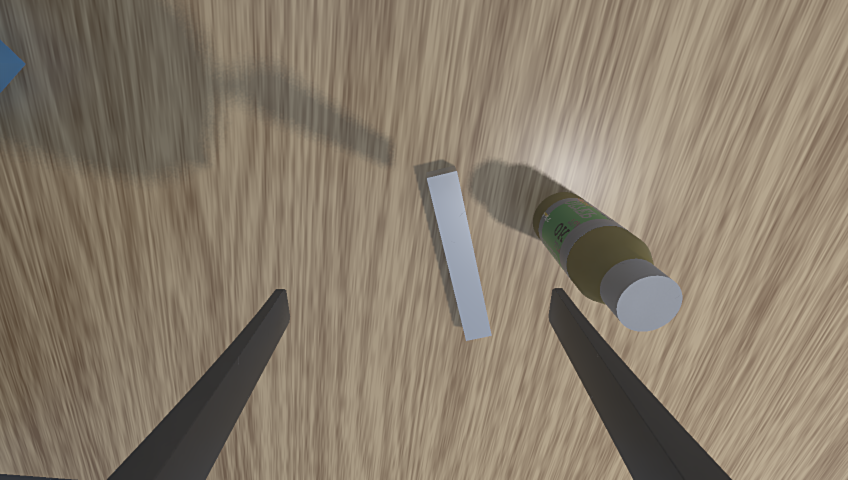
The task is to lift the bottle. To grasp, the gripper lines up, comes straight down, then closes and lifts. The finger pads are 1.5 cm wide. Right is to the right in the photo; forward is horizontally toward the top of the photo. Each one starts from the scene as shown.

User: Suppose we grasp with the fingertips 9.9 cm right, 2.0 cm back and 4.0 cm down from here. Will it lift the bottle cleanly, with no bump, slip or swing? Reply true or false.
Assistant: true

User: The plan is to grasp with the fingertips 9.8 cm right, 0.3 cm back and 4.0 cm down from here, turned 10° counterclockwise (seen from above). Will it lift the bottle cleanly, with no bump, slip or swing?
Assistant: Yes

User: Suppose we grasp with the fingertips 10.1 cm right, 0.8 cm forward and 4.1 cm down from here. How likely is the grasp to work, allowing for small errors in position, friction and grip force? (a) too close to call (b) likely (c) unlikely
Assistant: c

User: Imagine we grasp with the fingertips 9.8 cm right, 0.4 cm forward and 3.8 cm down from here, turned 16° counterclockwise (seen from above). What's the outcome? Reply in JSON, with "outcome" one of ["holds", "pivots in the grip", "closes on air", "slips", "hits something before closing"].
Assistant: {"outcome": "slips"}

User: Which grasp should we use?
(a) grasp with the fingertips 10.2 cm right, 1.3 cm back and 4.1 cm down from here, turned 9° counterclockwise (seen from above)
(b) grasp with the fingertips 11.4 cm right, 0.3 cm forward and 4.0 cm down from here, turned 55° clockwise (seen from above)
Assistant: (a)

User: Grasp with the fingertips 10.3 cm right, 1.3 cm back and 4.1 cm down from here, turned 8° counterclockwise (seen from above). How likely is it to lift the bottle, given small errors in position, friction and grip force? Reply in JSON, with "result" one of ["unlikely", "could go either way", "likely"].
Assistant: {"result": "likely"}
